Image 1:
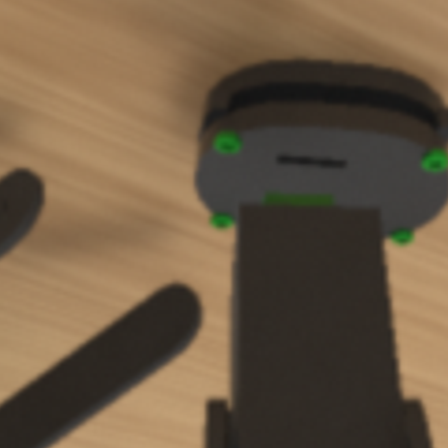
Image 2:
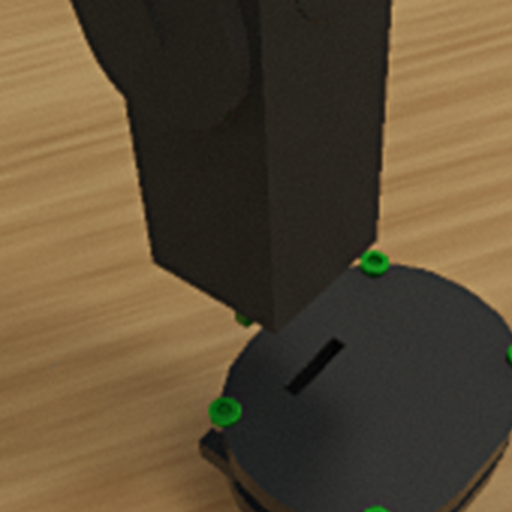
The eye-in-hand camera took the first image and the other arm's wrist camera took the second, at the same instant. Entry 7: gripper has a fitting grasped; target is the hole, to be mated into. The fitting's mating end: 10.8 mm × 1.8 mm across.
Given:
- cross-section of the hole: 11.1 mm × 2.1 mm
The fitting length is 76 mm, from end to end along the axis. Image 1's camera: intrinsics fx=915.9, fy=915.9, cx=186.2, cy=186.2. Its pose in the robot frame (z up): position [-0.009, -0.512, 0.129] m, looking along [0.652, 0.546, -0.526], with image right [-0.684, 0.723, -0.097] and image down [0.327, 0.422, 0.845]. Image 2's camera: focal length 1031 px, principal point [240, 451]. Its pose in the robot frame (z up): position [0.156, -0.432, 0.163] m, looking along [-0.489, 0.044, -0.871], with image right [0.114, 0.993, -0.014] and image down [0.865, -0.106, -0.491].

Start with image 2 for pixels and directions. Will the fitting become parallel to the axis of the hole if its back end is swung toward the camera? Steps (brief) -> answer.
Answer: If it were straight, the fitting would be seen about 38° from end-on
It's seen about 44° from end-on
Its back end leans 44 - 38 = 6° away from the camera, so its tip points toward the camera
=> Yes
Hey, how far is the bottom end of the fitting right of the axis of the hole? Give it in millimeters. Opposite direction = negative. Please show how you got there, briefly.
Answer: Tip at [267, 303], hole at [314, 365]
Gap along the axis ≈ 11.3 mm
Pushed straight in, it lands at [266, 352]
Its miss has a component of 48.4 px left
Scale that way ≈ 7.07 px/mm
Offset = 48.4 / 7.07 = 6.8 mm
=> -6.8
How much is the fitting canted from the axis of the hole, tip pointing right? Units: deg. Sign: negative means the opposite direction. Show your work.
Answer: Tip at [267, 303]
30 mm back along its center line: [257, 109]
If it were straight, that would be at [270, 131]
The difference has a component of 14.6 px left
At about 9.23 px/mm, that's 14.6 / 9.23 = 1.6 mm
Its back end leans asin(1.6 / 30) = 3° that way, so its tip points right
=> 3
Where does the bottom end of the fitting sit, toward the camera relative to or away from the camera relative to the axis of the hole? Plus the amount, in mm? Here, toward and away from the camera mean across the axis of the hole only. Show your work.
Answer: Image 2: tip at [267, 303], hole at [314, 365]
Image 1: tip at [298, 197], hole at [311, 162]
Let g be the gap along the axis, d the offset away from image 2's camera, and s the offset to the right in image 2
s ≈ -6.8 mm
In image 2 it looks 7.7 mm out along the axis: 0.56 g + 0.83 d + 0.03 s = 7.7
In image 1 it looks 5.5 mm out along the axis: 0.83 g - 0.28 d + 0.48 s = 5.5
Solving: g = 11.2 mm, d = 2.0 mm
=> Away, 2.0 mm
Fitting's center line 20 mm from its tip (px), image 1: [304, 308]
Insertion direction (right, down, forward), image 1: [0.10, -0.85, 0.53]
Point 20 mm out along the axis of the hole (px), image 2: [322, 275]
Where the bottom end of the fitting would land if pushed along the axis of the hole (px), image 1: [300, 138]
